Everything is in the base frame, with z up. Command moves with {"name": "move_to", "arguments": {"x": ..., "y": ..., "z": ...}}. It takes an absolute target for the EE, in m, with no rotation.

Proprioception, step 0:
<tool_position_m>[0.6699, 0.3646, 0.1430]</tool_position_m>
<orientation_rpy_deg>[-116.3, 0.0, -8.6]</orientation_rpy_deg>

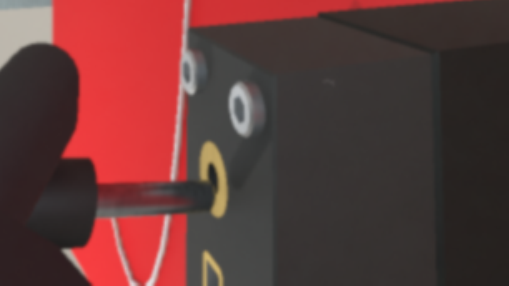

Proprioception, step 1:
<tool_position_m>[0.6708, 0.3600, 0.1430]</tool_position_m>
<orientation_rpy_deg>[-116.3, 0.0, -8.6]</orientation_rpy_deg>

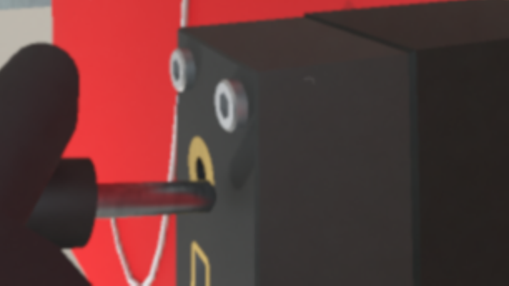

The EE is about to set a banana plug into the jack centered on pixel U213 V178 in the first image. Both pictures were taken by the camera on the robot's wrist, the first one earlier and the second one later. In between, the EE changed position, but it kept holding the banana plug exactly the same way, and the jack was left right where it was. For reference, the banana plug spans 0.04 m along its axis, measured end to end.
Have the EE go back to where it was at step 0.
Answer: {"name": "move_to", "arguments": {"x": 0.6699, "y": 0.3646, "z": 0.1430}}
